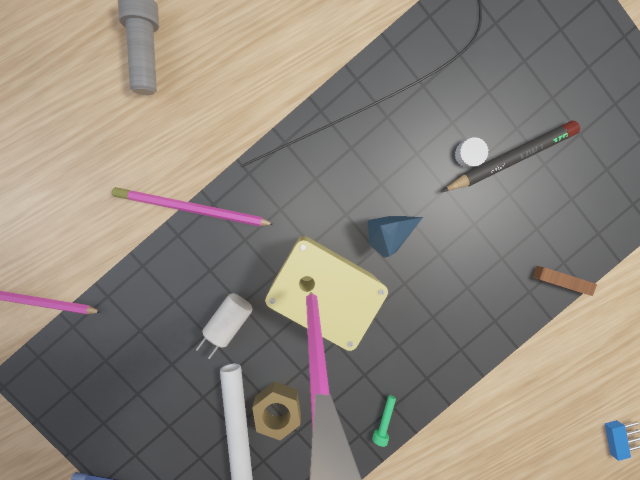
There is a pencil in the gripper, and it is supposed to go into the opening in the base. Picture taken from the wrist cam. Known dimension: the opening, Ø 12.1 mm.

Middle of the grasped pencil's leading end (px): [311, 292]
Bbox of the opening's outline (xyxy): [299, 276, 314, 291]
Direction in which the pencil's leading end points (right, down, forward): [-0.06, -0.28, 0.96]
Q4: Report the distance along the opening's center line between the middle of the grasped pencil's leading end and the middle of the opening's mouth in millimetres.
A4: Unclear from nearly end-on: about 24 to 52 mm. A look from the side would help.
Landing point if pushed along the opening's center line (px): [310, 283]
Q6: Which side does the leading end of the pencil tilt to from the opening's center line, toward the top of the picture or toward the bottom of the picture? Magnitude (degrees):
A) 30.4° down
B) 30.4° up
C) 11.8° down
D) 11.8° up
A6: D
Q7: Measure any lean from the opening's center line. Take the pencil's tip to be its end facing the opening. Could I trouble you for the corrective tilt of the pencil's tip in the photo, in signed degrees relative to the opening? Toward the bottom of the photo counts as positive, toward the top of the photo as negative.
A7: +11.8°
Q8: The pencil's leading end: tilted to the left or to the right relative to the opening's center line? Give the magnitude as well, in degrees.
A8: 1.2° left
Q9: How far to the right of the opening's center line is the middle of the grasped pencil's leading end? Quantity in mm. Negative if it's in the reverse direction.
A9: 2.6
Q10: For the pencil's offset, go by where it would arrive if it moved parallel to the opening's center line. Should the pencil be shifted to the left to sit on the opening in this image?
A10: Yes
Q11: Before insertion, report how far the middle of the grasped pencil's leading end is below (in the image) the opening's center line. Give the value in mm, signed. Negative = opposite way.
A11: -0.1
